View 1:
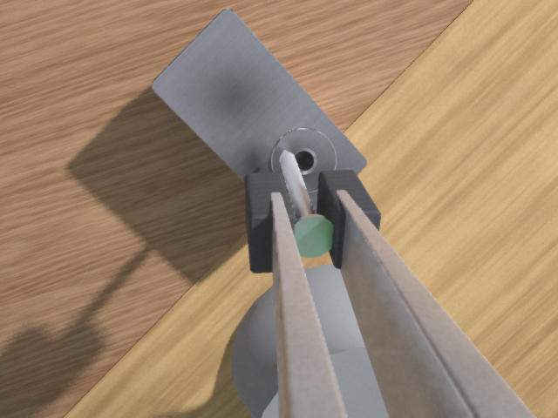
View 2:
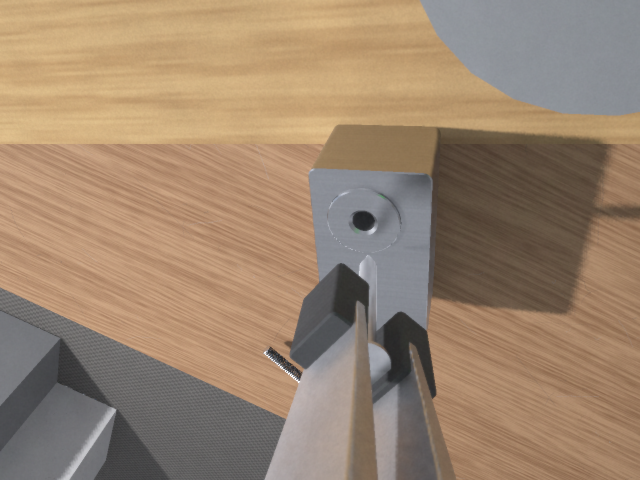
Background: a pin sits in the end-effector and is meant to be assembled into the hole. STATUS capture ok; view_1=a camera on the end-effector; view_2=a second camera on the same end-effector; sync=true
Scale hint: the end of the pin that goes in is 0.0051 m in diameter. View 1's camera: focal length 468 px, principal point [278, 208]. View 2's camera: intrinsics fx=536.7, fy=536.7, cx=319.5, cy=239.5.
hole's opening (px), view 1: [304, 161]
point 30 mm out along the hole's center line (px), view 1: [319, 174]
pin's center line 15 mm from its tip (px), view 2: [367, 278]
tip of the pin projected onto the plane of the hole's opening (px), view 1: [282, 149]
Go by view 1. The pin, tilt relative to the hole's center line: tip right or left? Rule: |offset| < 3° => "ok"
ok
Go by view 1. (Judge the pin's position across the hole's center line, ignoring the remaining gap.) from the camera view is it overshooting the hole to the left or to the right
to the left
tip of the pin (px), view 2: [368, 256]
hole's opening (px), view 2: [363, 223]
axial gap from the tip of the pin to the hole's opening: 5.6 mm
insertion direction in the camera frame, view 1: [-0.09, -0.22, 0.97]
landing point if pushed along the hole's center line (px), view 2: [371, 245]
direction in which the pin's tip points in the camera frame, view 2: [0.10, -0.39, 0.92]
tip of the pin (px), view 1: [284, 150]
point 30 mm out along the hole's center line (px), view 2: [341, 284]
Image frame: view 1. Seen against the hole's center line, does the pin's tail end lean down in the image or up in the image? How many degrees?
down, 15°
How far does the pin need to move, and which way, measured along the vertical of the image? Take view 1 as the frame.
4.3 mm toward the bottom
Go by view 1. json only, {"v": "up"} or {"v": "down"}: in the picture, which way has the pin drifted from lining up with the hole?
{"v": "up"}
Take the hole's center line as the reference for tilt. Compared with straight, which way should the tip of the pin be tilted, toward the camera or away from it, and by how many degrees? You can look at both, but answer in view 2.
Toward the camera, 14°
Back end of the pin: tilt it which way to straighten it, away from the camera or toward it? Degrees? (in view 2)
Away from the camera, 14°
